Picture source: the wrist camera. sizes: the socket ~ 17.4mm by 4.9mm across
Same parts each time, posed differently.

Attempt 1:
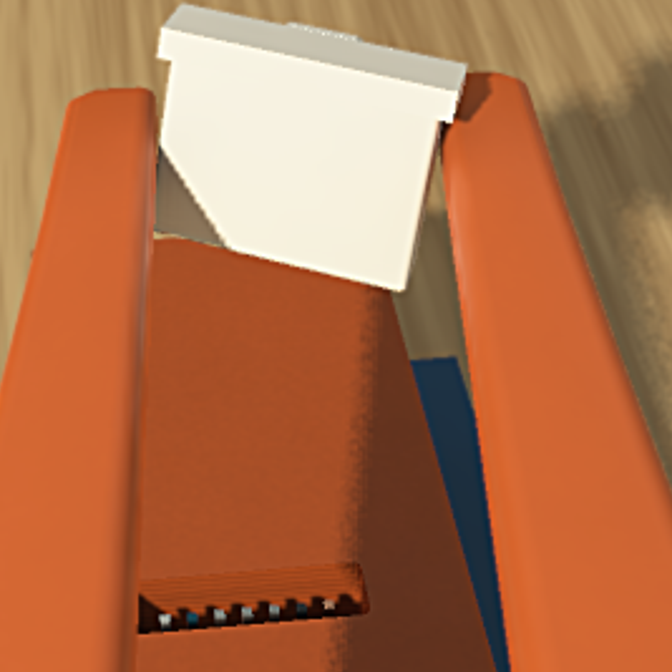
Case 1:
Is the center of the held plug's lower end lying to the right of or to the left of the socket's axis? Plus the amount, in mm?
right, 3 mm

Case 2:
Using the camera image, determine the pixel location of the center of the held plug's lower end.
(280, 248)

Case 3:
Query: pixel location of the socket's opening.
(246, 597)

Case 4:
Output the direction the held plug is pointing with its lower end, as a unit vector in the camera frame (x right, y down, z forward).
[-0.11, 0.92, 0.37]

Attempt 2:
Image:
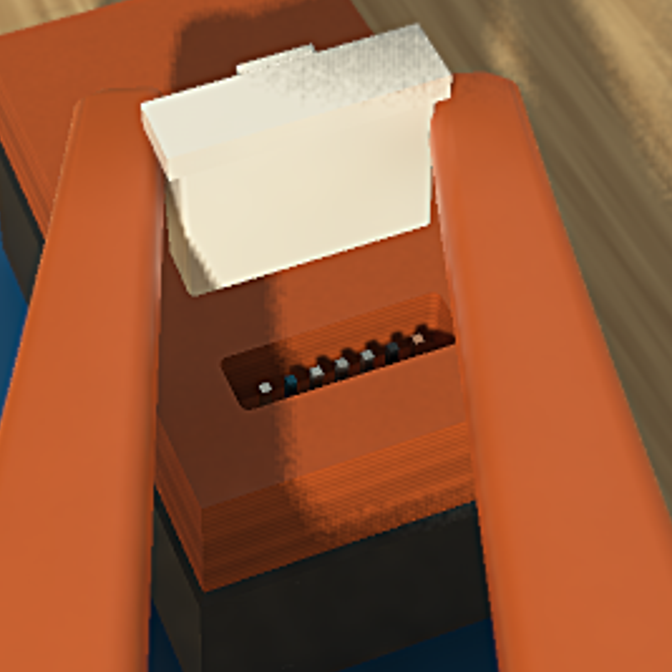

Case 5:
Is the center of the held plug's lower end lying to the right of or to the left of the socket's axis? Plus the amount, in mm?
left, 3 mm

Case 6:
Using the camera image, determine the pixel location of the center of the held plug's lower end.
(300, 238)

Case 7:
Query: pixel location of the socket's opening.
(342, 349)

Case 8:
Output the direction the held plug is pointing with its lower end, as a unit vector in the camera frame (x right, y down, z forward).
[0.10, 0.72, 0.69]

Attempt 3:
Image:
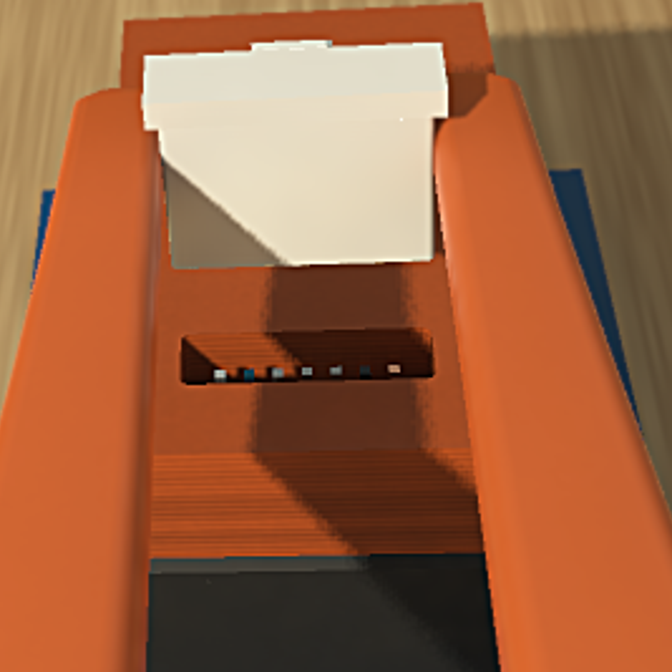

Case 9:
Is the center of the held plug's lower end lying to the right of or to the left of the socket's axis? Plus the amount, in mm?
0 mm

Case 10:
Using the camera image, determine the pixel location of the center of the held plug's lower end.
(301, 245)

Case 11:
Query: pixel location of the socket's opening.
(306, 355)

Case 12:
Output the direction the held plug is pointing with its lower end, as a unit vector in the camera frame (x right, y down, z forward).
[0.11, 0.81, 0.58]

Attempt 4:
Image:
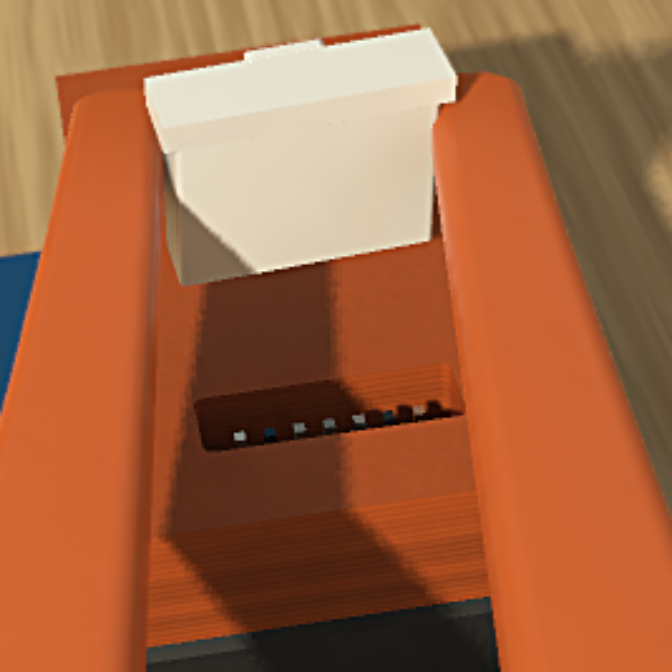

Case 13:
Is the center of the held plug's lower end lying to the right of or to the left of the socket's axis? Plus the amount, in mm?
left, 1 mm

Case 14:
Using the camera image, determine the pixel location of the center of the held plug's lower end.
(298, 243)

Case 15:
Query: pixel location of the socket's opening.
(328, 407)

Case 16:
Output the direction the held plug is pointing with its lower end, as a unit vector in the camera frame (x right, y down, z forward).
[0.07, 0.79, 0.61]

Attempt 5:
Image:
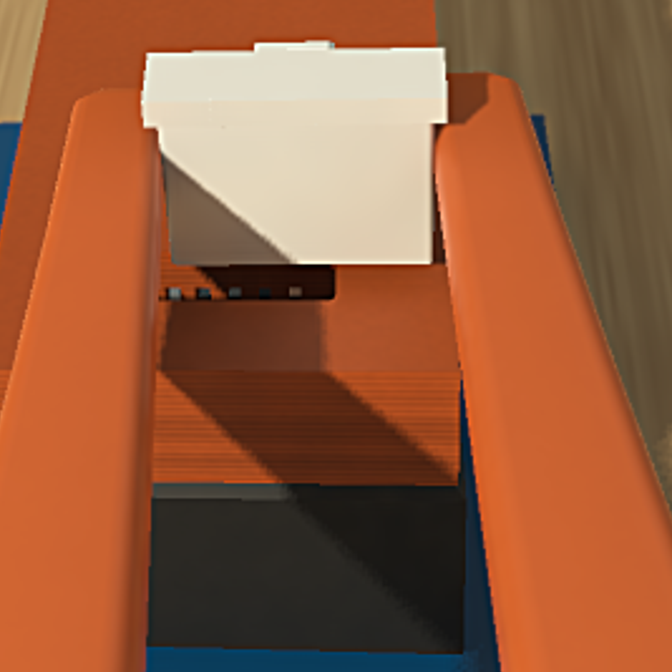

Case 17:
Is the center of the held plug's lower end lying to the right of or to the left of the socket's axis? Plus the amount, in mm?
right, 7 mm

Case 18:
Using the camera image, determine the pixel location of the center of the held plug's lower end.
(301, 244)

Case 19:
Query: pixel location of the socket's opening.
(203, 275)

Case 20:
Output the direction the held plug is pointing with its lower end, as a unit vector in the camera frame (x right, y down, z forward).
[0.11, 0.80, 0.59]

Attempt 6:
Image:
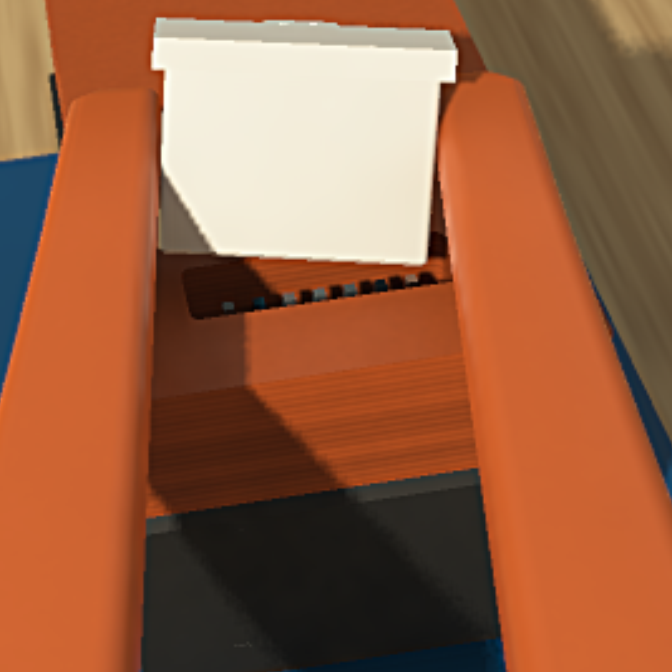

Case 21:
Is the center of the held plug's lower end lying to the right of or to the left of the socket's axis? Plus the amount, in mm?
left, 2 mm

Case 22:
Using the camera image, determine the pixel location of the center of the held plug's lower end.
(290, 248)

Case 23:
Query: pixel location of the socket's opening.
(319, 274)

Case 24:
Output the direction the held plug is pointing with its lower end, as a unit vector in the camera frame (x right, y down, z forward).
[-0.02, 0.97, 0.25]

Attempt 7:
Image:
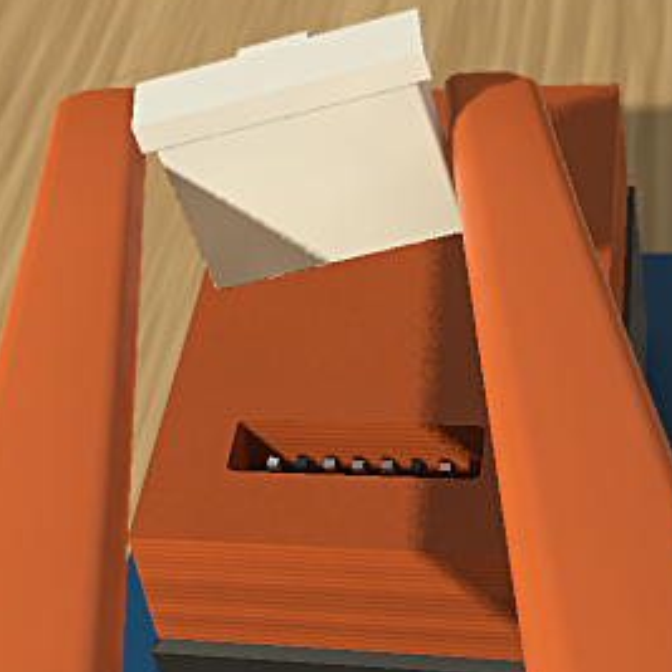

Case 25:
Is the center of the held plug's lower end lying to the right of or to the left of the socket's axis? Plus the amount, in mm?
right, 2 mm

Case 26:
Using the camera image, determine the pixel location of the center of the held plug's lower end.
(339, 242)

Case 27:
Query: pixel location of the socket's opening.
(354, 448)

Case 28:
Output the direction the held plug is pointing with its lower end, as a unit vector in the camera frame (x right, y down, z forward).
[0.35, 0.81, 0.47]

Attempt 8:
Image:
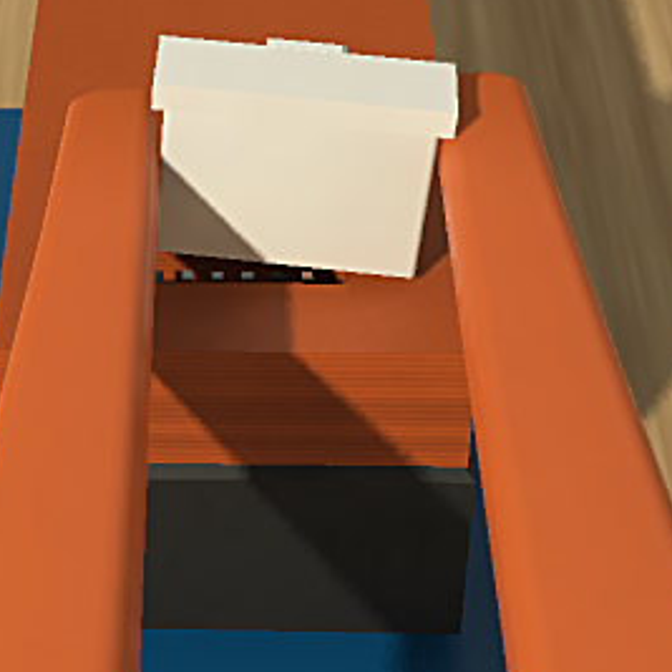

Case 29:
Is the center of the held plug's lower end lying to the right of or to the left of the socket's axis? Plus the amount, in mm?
right, 4 mm

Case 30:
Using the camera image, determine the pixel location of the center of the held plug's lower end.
(284, 244)

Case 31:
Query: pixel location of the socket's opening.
(217, 258)

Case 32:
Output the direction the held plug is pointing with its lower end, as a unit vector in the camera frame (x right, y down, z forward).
[-0.03, 0.80, 0.59]
